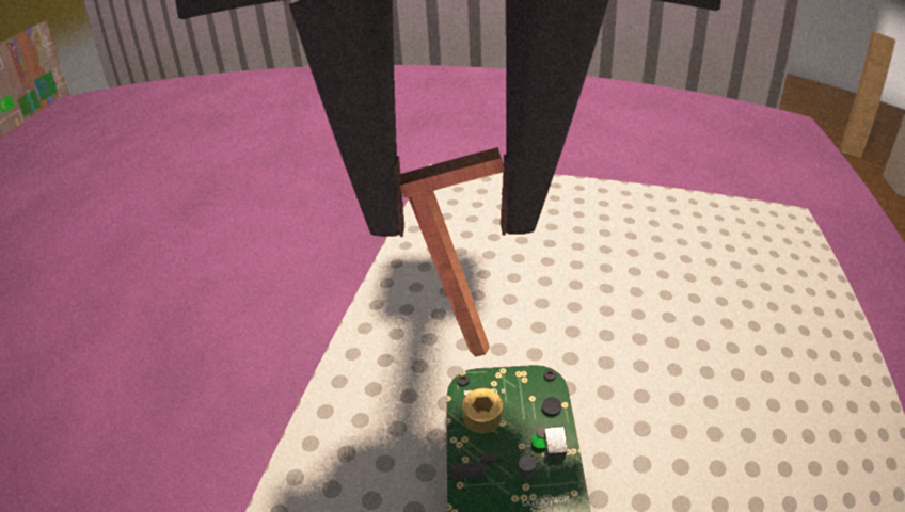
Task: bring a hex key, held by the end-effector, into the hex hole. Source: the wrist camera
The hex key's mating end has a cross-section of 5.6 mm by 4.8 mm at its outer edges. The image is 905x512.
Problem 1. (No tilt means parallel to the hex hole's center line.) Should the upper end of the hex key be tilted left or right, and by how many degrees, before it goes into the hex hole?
Right, 14 degrees
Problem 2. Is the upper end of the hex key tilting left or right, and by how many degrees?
Left, 14 degrees
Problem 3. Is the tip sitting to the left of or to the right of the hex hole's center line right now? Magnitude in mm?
0.6 mm left
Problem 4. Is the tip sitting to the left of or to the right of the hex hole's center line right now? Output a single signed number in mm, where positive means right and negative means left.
-0.6
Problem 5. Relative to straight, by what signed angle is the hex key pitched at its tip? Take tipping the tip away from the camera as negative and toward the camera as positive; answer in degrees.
+4°
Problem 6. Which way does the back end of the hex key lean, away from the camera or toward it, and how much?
Away from the camera, 4 degrees.
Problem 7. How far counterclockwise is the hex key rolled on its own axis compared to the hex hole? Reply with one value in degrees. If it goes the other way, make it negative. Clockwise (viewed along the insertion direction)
0
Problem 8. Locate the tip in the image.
(480, 350)
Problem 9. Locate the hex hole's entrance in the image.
(482, 404)
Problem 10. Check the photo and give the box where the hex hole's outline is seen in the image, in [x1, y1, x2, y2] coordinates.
[472, 396, 492, 411]
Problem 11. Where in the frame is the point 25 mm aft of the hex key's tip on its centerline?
(452, 277)
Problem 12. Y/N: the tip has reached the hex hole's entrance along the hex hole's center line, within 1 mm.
no
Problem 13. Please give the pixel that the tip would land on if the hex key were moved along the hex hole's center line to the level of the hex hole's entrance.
(480, 403)
